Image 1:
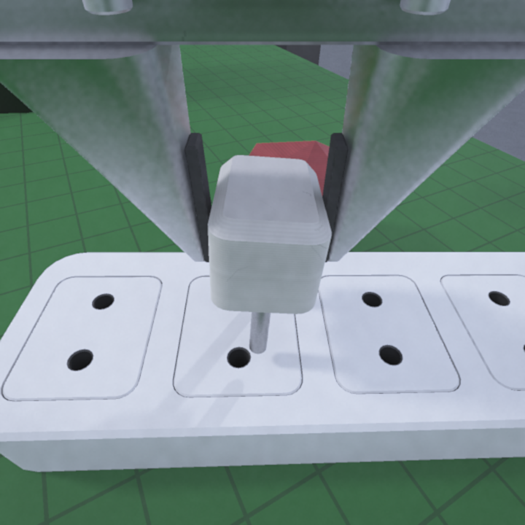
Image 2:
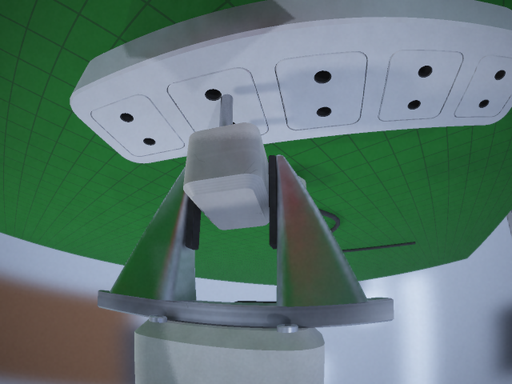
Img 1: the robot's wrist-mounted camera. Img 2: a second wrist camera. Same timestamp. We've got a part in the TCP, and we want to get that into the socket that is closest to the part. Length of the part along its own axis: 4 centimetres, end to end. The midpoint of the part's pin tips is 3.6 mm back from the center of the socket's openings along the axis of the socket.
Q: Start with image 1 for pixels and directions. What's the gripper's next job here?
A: Tilt the part's rear end 3° left and 4° closer to the camera, pivoting on its tip. Roll it 2° counterclockwise, as seen from its rear end. Move the part 5.1 mm left. Then guide it straight in.
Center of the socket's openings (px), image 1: (239, 326)
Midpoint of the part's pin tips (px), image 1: (258, 318)
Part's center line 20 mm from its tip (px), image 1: (263, 261)
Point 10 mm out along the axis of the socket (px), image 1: (238, 303)
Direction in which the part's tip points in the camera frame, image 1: [-0.08, 0.78, 0.63]
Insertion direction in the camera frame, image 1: [-0.03, 0.73, 0.68]
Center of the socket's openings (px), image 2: (221, 111)
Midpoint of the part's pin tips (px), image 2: (233, 115)
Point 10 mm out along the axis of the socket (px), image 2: (219, 131)
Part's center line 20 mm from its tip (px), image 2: (233, 157)
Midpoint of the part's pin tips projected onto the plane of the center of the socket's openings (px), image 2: (233, 108)
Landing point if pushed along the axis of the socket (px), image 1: (258, 326)
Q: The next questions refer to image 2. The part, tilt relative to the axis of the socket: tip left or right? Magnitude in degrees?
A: 1° left
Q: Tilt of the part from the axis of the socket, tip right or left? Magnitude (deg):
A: 1° left
